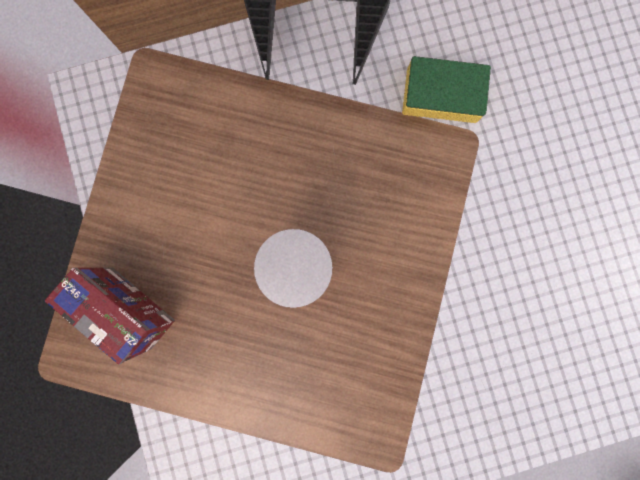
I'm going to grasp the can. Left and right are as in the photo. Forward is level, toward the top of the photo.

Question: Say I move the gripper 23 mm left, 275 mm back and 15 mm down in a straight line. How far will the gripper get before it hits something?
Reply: About 218 mm
